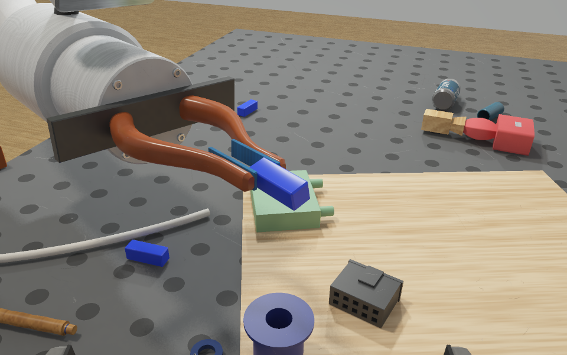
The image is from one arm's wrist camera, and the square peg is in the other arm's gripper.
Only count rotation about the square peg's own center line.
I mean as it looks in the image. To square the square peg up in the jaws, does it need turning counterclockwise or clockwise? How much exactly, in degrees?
clockwise, 15°
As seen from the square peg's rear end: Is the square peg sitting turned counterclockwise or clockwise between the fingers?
clockwise
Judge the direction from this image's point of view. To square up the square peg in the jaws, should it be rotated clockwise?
yes
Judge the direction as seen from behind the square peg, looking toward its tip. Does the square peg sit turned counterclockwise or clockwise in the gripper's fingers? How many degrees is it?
clockwise, 15°
